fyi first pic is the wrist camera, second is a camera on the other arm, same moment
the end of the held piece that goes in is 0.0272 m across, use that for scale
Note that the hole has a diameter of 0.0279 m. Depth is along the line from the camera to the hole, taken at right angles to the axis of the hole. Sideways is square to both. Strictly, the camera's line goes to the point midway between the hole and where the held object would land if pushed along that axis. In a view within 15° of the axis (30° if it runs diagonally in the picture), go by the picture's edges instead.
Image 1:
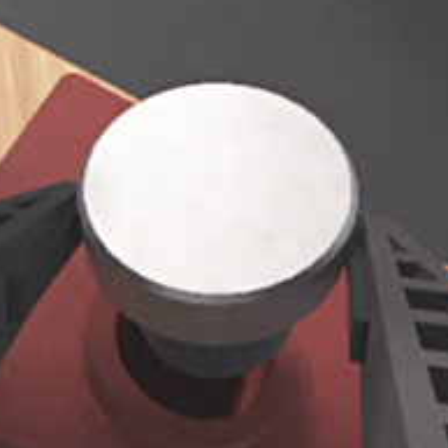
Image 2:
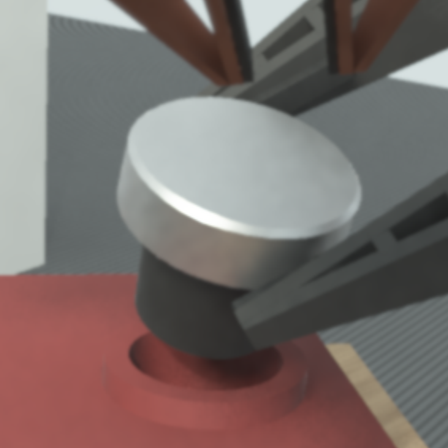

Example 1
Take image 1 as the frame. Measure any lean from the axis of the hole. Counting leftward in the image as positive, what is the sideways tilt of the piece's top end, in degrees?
17.8°

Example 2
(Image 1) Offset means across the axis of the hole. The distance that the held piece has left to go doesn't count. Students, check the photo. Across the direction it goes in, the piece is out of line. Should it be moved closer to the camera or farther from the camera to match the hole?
Closer
